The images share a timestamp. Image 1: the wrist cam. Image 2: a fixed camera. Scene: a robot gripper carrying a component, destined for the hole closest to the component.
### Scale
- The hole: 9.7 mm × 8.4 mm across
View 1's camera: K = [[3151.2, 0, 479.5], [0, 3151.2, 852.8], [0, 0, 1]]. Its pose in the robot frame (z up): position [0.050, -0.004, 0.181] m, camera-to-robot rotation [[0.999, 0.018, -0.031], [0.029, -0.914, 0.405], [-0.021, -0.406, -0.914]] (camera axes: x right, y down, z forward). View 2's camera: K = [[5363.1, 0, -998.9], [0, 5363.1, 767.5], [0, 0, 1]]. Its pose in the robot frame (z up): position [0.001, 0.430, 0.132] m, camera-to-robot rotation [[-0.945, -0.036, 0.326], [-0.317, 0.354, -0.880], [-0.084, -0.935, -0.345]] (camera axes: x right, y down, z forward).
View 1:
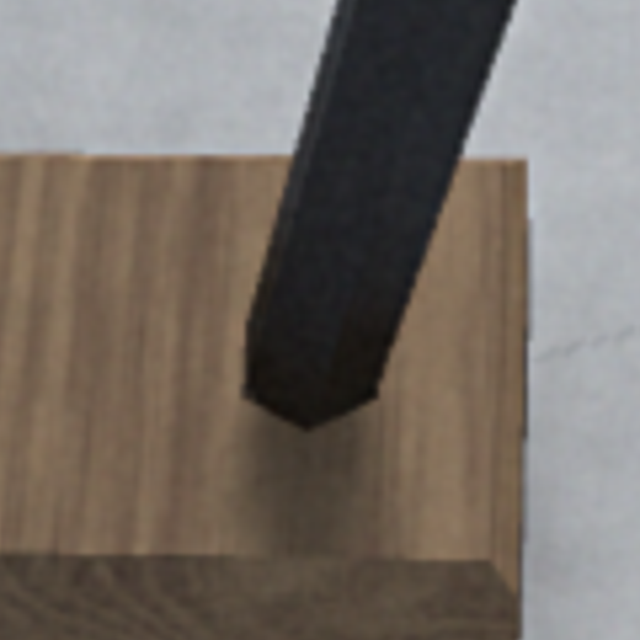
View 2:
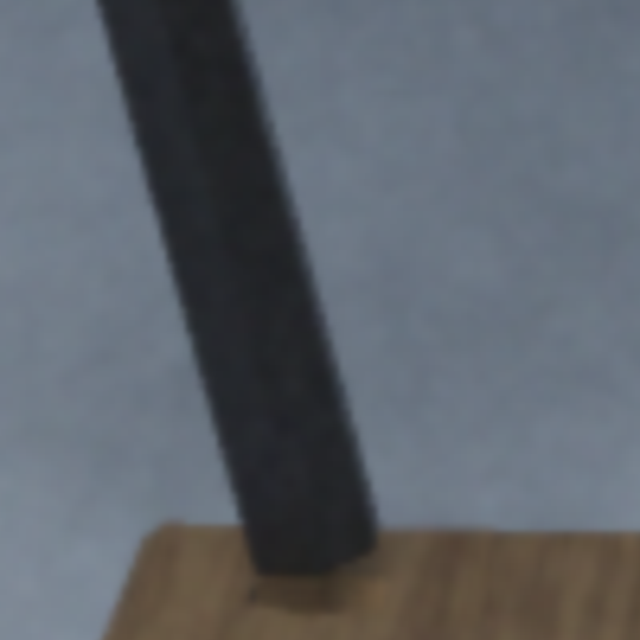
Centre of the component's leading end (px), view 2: (319,555)
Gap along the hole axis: 2 mm
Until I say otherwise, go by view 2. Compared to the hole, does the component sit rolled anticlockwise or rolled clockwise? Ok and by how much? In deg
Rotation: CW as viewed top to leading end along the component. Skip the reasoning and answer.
2° anticlockwise
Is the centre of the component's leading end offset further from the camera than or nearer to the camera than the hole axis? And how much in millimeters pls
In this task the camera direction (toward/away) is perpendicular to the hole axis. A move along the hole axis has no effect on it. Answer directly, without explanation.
1 mm further
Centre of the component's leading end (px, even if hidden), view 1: (308,367)
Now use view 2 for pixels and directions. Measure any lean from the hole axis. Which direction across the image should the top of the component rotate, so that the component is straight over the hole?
Right
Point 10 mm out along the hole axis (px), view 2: (317,441)
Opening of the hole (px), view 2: (317,592)
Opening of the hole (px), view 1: (311,364)
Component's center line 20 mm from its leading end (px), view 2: (239,261)
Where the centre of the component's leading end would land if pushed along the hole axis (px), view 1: (310,385)
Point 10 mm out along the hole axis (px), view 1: (299,270)
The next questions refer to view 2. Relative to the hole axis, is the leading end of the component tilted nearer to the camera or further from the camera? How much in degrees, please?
0°
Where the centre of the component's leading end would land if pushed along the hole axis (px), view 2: (319,584)
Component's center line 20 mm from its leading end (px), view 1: (372,166)
